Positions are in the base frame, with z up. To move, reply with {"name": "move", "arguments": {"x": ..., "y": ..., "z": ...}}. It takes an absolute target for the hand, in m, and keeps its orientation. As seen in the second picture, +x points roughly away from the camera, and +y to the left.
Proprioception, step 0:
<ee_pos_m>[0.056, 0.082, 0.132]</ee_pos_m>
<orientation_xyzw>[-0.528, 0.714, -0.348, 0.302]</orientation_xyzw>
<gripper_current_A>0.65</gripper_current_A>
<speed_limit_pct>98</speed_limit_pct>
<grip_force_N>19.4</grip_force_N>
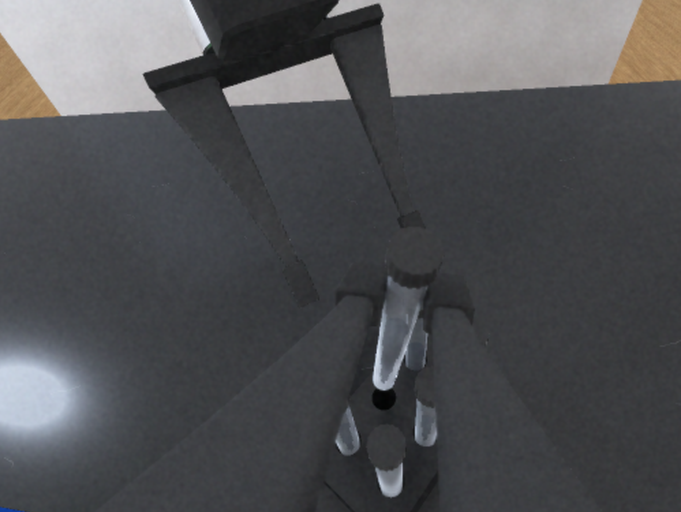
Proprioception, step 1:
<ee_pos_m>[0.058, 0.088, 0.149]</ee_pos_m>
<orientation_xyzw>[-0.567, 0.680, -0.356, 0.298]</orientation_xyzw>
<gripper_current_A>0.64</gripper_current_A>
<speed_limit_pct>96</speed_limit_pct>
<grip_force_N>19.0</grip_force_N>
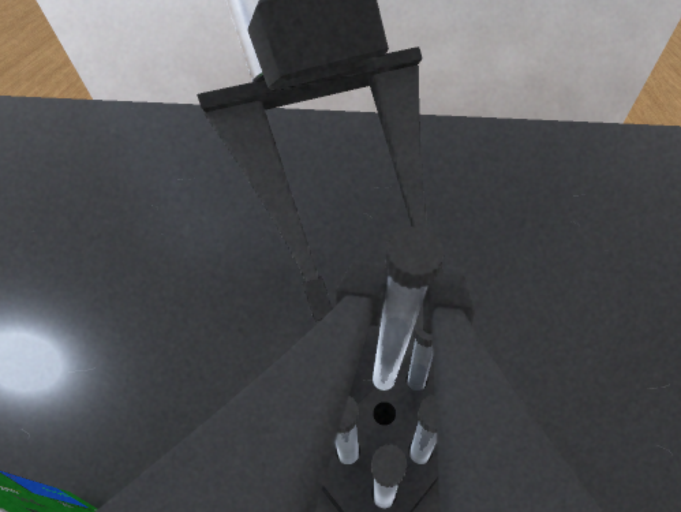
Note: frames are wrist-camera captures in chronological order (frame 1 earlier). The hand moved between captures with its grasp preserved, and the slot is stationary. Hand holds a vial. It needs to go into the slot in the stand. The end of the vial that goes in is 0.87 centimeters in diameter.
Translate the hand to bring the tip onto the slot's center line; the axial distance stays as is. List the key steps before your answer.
Now at [0.058, 0.088, 0.149]
Move by [-0.001, -0.001, 0.000]
x: 0.058 - 0.001 = 0.057
y: 0.088 - 0.001 = 0.087
z: 0.149 + 0.000 = 0.149
Final answer: {"name": "move", "arguments": {"x": 0.057, "y": 0.087, "z": 0.149}}
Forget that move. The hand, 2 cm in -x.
{"name": "move", "arguments": {"x": 0.038, "y": 0.088, "z": 0.149}}
